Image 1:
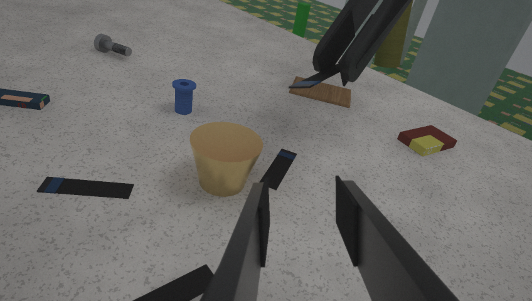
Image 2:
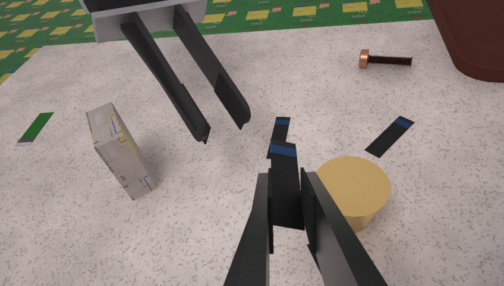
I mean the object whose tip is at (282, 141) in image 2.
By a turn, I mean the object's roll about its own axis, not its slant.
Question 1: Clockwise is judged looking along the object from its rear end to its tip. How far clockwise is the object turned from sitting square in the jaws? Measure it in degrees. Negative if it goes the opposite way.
18

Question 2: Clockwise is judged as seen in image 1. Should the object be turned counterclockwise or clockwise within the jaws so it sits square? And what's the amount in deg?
18° clockwise

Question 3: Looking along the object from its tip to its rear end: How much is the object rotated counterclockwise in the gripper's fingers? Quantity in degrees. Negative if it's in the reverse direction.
18

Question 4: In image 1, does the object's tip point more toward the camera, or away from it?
toward
